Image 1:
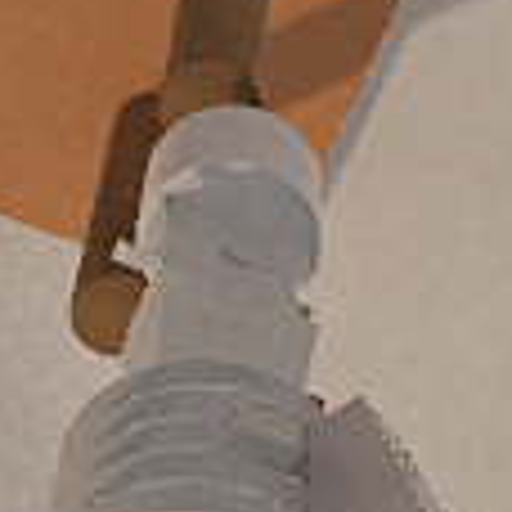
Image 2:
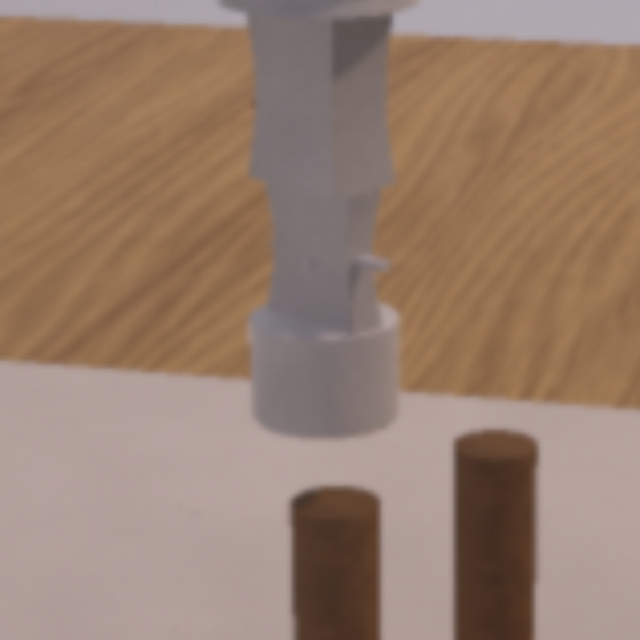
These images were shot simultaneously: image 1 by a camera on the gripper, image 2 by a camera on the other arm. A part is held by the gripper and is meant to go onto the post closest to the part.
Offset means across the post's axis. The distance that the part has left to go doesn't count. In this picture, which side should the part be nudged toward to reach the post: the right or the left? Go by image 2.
It should be nudged toward the right.

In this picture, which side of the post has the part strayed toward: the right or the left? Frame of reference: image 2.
It has strayed toward the left.

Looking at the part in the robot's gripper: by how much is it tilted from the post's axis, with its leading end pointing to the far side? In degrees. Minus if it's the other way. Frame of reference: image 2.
0

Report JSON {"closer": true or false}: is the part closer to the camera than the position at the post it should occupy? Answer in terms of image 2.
{"closer": false}

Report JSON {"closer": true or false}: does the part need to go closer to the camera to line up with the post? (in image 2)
{"closer": true}

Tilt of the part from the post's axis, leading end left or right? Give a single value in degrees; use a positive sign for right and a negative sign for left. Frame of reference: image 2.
0
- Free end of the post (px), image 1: [210, 108]
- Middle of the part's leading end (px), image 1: [233, 183]
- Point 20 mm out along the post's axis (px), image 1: [199, 197]
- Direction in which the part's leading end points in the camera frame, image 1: [0.12, -0.50, 0.86]
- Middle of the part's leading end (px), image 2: [325, 415]
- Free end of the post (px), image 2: [335, 502]
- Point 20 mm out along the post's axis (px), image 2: [333, 345]
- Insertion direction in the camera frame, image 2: [-0.01, 0.93, 0.36]
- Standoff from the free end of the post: 9.6 mm
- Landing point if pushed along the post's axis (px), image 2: [326, 488]
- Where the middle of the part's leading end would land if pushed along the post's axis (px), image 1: [237, 141]

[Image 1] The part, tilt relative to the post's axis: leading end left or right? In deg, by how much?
0°
